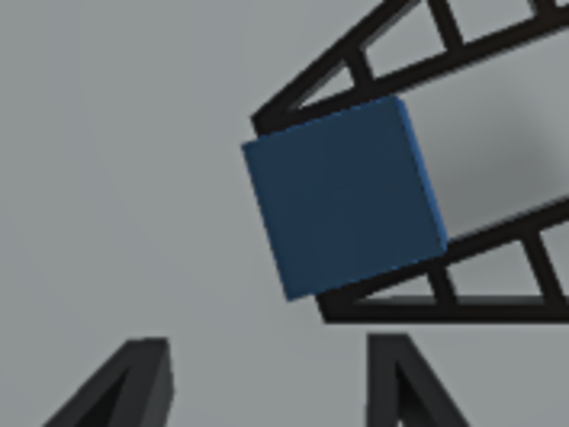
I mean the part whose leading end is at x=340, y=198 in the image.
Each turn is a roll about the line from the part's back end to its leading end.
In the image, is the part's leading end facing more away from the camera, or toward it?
Toward
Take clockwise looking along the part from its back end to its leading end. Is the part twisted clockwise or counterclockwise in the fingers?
Counterclockwise
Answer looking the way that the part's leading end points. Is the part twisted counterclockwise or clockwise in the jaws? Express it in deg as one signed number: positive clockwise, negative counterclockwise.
-3
